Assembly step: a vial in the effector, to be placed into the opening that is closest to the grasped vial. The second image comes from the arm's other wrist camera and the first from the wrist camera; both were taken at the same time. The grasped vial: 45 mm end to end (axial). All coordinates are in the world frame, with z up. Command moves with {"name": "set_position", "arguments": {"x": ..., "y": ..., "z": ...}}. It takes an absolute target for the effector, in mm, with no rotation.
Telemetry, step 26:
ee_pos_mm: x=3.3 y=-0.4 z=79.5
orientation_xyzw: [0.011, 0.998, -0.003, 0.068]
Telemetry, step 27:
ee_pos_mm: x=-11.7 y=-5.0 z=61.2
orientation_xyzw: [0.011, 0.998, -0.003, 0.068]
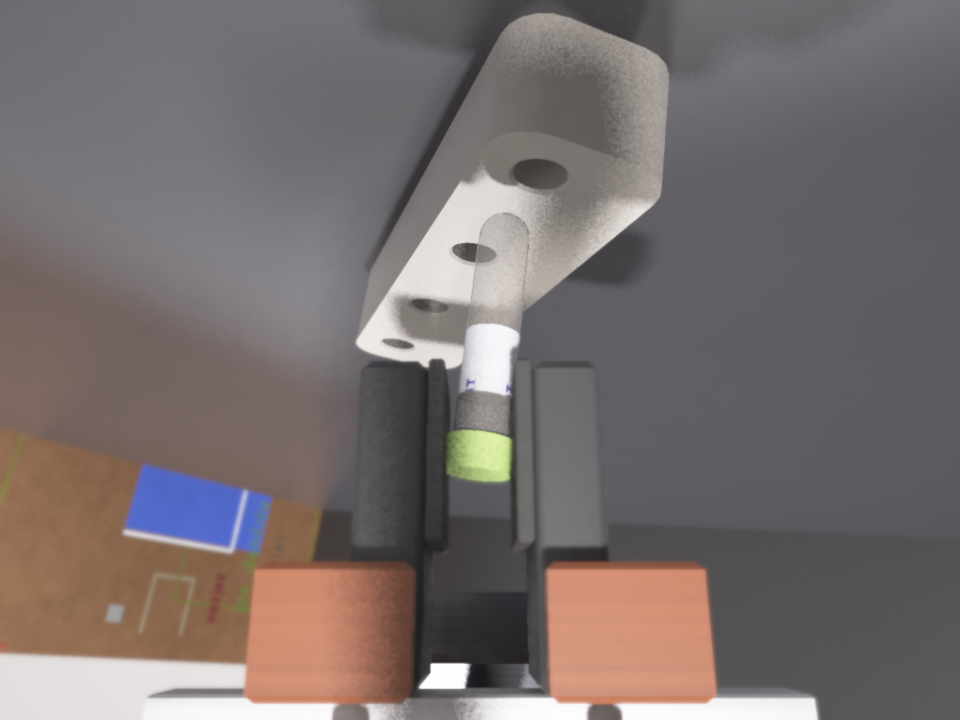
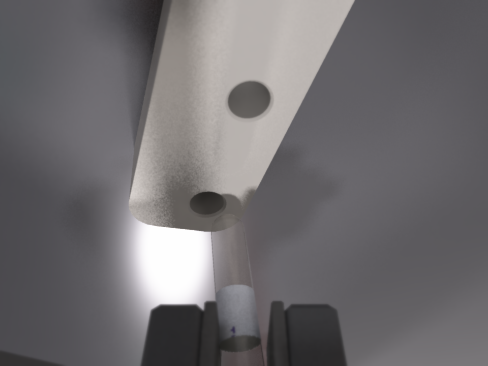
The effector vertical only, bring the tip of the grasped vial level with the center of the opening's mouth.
{"name": "set_position", "arguments": {"x": -11.7, "y": -5.0, "z": 54.0}}

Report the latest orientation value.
[0.011, 0.998, -0.003, 0.068]
